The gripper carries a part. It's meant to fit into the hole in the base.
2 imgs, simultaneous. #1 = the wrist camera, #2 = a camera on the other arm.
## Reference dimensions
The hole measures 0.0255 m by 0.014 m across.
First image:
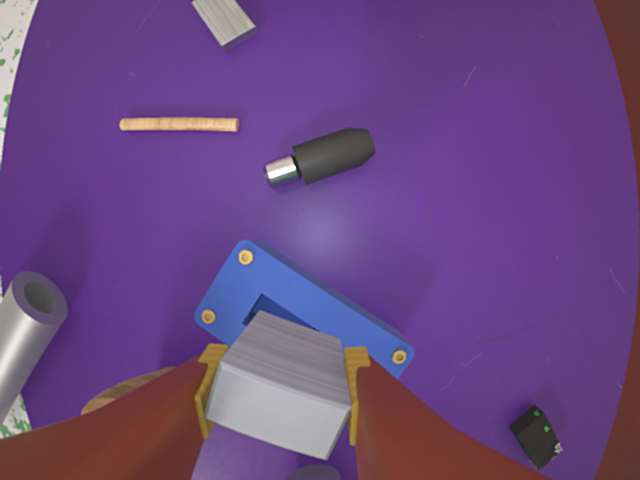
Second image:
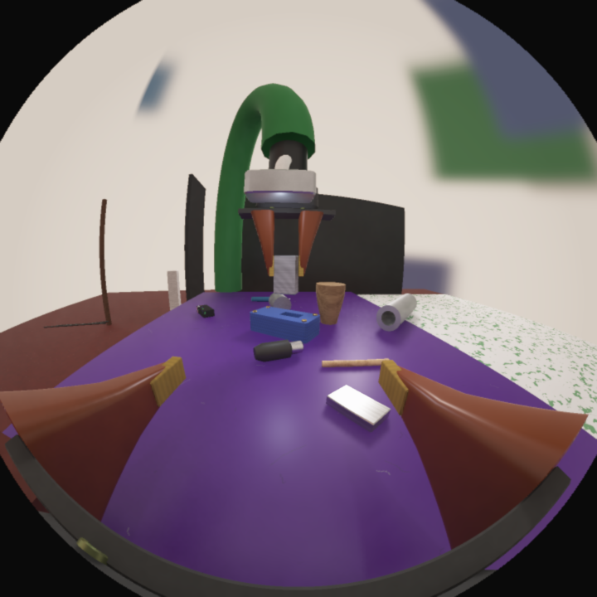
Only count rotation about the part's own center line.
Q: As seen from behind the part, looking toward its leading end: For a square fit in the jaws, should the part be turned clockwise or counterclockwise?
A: Counterclockwise
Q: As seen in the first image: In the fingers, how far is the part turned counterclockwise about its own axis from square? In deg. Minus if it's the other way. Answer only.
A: -20.1
